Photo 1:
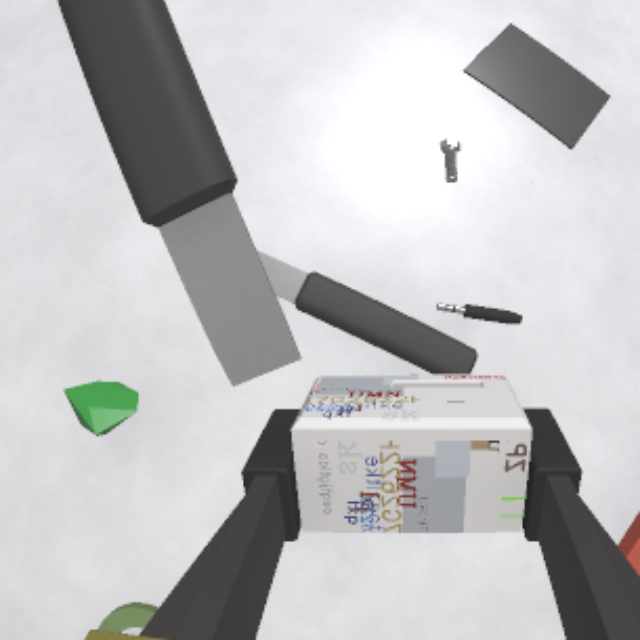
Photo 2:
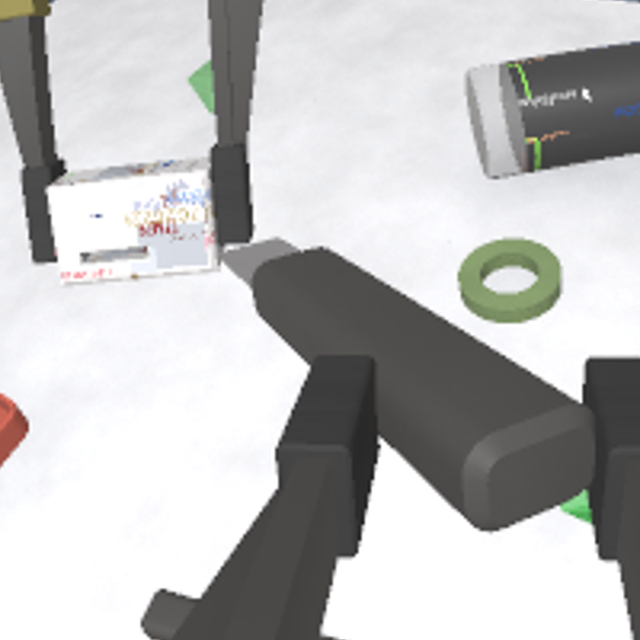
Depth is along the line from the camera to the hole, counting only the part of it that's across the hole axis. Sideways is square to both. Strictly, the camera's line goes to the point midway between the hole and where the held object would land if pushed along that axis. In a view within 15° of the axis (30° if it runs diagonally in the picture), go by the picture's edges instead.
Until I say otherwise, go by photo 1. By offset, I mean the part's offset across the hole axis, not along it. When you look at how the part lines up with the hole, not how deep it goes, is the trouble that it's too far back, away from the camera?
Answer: Yes
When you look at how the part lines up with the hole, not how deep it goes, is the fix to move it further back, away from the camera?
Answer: No
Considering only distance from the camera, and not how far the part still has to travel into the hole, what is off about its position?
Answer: It is too far from the camera
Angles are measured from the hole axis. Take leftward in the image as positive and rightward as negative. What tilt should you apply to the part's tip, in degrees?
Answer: 19.2°
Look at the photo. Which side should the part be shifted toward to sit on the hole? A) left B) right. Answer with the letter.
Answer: B
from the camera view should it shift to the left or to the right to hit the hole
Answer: to the right
